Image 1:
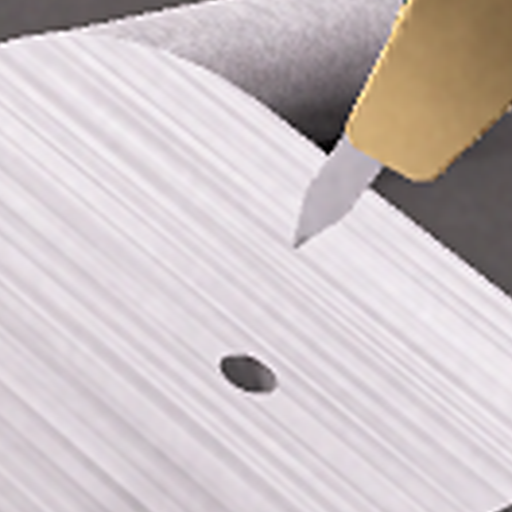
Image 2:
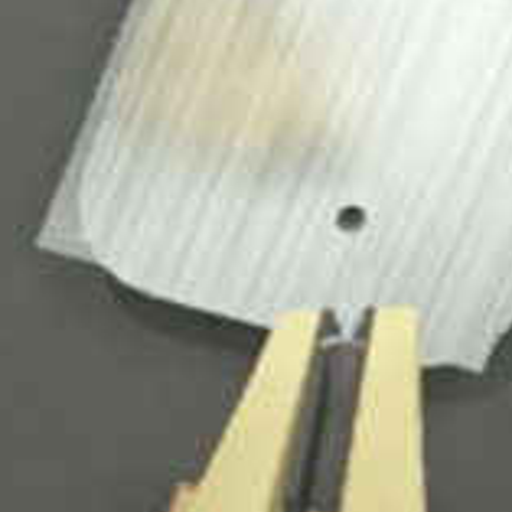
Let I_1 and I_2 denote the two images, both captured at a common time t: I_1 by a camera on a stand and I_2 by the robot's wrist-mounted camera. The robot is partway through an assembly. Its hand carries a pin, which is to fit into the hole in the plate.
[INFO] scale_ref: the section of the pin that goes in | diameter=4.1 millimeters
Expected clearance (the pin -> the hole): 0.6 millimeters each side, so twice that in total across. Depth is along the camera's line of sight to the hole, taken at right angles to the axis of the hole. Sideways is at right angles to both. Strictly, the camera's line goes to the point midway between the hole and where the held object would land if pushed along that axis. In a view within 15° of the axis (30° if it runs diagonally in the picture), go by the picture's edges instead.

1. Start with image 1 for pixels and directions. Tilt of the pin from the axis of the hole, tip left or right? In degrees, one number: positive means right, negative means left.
-6
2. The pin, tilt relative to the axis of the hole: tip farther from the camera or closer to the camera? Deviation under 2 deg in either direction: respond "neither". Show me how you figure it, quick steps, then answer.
If it were straight, the pin would be seen about 59° from end-on
It's seen about 47° from end-on
Its rear end leans 59 - 47 = 12° closer to the camera, so its tip points farther from the camera
=> Farther
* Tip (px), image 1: (295, 245)
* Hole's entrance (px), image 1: (248, 374)
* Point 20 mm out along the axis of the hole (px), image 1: (343, 192)
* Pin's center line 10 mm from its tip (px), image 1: (348, 171)
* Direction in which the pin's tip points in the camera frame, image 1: [-0.26, 0.52, 0.82]
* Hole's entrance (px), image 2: (351, 219)
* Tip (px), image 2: (364, 245)
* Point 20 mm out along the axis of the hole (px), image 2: (364, 275)
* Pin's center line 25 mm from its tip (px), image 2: (346, 347)
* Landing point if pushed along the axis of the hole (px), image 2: (356, 210)
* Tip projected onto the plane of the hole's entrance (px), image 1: (235, 361)
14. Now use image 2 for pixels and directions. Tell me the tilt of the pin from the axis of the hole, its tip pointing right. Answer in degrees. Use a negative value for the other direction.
13
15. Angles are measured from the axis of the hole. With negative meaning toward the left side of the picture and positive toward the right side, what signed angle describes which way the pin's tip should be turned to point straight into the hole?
-13°
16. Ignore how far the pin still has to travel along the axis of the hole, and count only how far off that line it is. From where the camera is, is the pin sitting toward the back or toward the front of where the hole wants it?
front
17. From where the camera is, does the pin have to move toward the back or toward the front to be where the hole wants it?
back
